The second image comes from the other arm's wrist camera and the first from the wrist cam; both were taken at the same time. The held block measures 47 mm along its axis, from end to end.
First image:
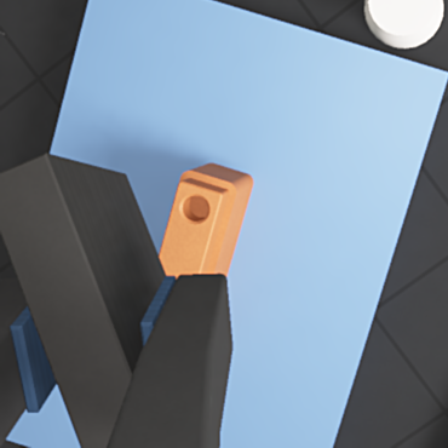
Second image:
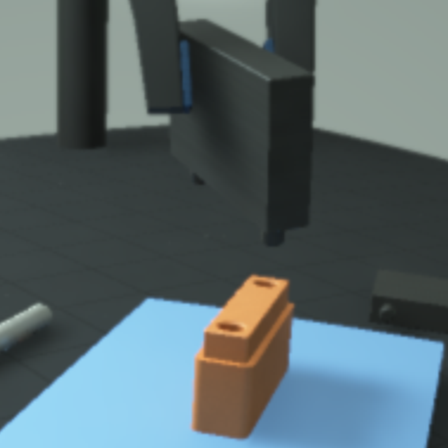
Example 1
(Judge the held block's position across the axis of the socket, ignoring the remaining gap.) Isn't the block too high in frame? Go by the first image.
Yes

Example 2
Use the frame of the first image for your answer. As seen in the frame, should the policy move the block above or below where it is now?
Below

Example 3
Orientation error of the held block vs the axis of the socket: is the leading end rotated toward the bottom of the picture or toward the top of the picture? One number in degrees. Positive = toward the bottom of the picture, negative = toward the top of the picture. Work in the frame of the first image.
12

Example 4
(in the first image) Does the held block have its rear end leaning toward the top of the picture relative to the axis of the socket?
yes

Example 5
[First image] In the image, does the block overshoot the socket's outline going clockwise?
No.

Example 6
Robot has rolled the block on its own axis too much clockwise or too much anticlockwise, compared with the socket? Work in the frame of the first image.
anticlockwise

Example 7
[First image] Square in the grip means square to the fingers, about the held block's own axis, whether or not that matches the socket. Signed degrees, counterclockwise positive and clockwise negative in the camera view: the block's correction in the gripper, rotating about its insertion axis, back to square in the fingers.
-22°

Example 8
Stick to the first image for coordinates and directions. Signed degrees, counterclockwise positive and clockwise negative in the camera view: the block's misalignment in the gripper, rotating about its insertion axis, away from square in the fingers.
22°

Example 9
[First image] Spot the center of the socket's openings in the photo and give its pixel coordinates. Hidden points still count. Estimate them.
[173, 284]

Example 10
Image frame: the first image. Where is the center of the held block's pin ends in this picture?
[158, 301]

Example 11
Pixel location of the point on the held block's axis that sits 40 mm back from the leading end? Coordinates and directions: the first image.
[89, 320]

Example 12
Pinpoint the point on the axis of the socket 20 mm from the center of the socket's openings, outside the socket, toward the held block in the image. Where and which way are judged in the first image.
[146, 306]

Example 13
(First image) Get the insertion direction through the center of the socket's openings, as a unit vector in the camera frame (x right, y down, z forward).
[0.04, -0.10, 0.99]

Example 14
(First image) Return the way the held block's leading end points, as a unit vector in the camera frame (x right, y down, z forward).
[-0.01, 0.12, 0.99]

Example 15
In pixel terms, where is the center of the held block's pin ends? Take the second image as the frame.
[234, 209]

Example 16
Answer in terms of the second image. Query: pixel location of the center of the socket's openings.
[250, 303]

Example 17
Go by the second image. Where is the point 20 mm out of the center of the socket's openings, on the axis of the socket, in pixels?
[254, 236]

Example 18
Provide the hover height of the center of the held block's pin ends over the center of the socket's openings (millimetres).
28.2 mm

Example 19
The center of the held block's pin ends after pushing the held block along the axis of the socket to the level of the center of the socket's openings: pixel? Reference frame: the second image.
[229, 306]

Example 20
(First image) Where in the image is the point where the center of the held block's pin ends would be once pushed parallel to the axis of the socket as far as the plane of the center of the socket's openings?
[195, 271]

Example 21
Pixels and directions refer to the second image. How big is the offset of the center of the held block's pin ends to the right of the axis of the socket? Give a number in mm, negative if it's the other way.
-5.9

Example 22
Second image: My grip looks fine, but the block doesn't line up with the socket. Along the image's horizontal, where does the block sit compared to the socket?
To the left of it.

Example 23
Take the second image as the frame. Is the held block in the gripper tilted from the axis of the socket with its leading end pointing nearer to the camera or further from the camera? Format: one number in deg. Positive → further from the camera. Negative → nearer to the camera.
12

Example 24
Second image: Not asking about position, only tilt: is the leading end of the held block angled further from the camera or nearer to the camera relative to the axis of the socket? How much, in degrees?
further, 12 degrees
